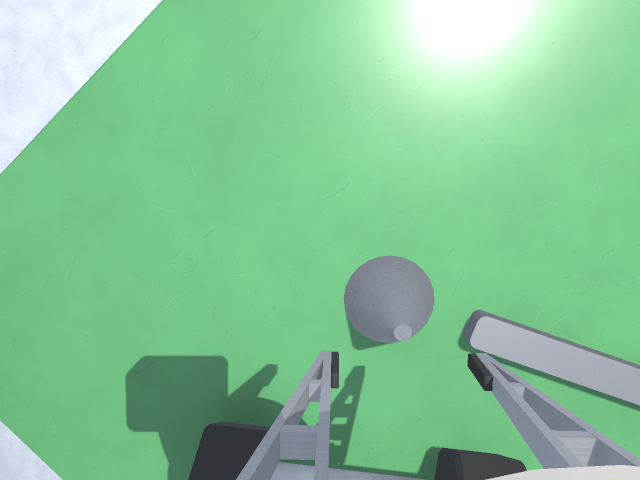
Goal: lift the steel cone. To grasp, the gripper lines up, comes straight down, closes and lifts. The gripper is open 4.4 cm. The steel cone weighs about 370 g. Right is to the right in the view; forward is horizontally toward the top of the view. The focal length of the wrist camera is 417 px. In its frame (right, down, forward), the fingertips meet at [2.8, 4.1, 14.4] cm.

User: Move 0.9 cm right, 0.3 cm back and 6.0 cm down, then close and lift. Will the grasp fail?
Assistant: Yes.
